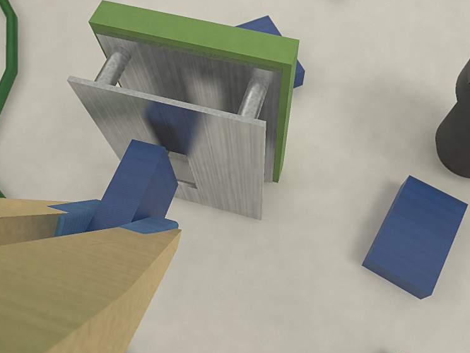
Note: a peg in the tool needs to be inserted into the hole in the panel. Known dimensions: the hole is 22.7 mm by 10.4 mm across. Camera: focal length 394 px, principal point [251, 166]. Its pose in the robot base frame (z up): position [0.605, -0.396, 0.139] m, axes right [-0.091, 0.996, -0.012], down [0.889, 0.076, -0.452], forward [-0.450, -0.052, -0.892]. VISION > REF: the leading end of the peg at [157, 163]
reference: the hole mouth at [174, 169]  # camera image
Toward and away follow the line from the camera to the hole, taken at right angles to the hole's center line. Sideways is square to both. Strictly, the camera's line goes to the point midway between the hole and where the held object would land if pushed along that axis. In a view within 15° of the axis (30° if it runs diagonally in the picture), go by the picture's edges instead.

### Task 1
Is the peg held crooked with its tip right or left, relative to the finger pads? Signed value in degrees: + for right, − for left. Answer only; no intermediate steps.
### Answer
-1
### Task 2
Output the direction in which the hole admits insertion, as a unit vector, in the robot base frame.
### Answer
[-0.98, 0.19, 0.00]
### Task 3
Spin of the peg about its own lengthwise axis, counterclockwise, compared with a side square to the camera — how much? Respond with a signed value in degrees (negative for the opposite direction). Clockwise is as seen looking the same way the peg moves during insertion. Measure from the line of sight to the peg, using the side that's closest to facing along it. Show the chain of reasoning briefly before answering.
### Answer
Across its tip, its midline runs from [141, 159] to [172, 167]
Square to the camera, that would run from [141, 156] to [172, 170]
So it's rolled about 23° counterclockwise
Answer: +23
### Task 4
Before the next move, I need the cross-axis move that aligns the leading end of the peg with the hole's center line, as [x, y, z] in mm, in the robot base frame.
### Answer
[0.3, 1.8, -10.5]
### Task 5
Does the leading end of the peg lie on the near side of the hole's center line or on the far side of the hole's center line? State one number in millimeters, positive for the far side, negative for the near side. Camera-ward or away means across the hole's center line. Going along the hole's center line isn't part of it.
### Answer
-9.1
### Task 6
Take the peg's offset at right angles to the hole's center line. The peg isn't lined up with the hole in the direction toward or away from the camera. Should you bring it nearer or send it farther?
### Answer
Farther
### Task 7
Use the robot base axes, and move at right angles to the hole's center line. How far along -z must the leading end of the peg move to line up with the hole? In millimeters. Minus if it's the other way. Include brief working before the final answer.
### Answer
Move right ≈ 5.5 mm, along [0.17, 0.92, -0.36]
Move to the far side ≈ 9.1 mm, along [-0.07, -0.35, -0.93]
z: 5.5 × -0.36 + 9.1 × -0.93 = -10.4 mm
Answer: +10.4
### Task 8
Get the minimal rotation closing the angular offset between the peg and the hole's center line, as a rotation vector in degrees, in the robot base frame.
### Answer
[0, 3, -1]
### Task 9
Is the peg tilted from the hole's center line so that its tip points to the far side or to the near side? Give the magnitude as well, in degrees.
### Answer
Far side, 3°
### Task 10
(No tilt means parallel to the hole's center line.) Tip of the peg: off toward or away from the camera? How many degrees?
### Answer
Away, 3°
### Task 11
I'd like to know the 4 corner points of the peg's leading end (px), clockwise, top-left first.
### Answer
[132, 139], [165, 147], [178, 184], [150, 177]
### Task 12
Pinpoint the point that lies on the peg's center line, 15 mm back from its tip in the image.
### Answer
[135, 210]
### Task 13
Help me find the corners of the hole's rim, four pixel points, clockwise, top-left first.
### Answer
[151, 147], [184, 155], [195, 187], [166, 180]
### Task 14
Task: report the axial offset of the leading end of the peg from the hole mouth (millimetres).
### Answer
4.0 mm
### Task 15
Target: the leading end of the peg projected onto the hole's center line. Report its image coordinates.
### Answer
[170, 180]
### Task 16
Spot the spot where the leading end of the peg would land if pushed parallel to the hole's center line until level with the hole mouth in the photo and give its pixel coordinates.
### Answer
[162, 151]
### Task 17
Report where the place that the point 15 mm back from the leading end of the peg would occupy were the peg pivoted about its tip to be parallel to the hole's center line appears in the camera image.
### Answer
[136, 211]
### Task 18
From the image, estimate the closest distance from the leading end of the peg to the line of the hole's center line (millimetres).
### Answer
10.6 mm
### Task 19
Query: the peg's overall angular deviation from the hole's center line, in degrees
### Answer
3°
